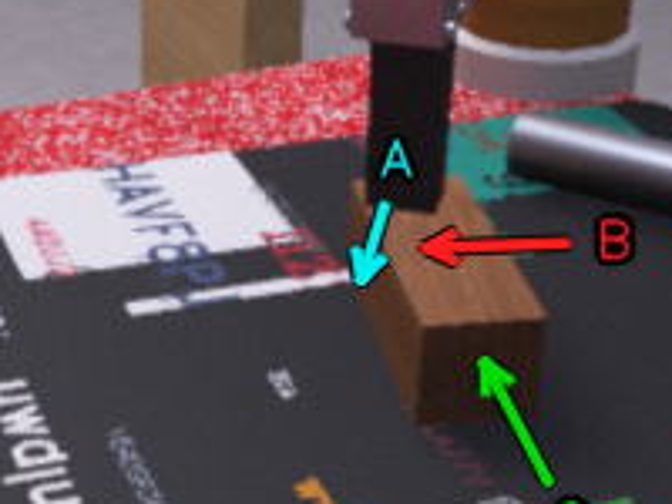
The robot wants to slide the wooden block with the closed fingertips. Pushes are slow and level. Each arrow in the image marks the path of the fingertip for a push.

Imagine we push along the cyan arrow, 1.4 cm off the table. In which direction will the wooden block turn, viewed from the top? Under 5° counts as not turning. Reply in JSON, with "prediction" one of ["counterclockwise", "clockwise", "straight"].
{"prediction": "counterclockwise"}
